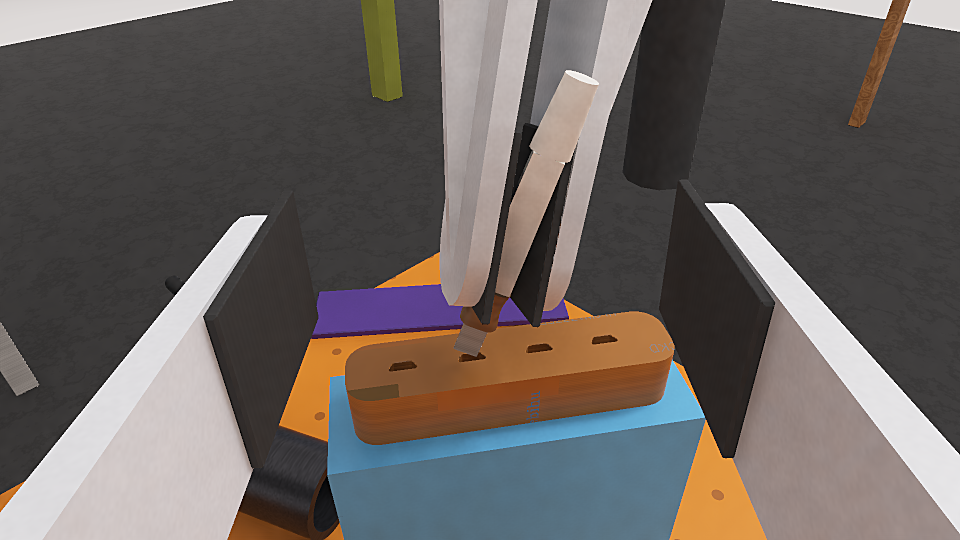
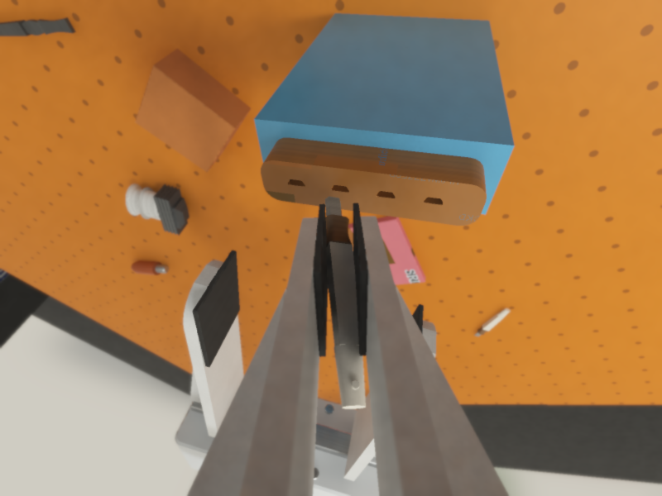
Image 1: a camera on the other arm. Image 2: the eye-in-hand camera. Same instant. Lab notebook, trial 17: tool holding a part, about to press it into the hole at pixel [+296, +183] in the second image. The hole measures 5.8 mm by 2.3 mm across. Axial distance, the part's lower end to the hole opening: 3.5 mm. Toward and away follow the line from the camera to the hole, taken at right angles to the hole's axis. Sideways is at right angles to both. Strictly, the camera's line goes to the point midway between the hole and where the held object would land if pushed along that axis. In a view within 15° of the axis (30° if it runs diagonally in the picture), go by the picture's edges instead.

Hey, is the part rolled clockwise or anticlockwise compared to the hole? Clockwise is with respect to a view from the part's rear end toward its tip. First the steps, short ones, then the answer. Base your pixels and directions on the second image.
Across its tip, its midline runs from (325, 197) to (341, 200)
Matched to the hole, that would run from (325, 199) to (341, 198)
So it's rolled about 20° clockwise
Final answer: clockwise
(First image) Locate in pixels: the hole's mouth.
(402, 365)
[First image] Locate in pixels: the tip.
(465, 350)
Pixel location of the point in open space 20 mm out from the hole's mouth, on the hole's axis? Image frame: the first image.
(393, 290)
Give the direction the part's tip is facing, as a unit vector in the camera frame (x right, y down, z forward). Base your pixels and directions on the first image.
[-0.29, 0.73, 0.61]
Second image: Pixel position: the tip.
(333, 198)
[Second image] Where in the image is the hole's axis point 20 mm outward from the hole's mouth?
(275, 225)
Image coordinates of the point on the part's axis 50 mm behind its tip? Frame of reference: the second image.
(349, 357)
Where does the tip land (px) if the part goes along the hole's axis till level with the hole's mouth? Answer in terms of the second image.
(335, 191)
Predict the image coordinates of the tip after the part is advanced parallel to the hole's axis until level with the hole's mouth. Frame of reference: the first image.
(466, 362)
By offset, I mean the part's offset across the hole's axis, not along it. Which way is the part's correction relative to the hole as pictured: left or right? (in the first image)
Left
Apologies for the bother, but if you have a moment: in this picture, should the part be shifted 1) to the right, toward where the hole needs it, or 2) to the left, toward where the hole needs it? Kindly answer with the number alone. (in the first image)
2
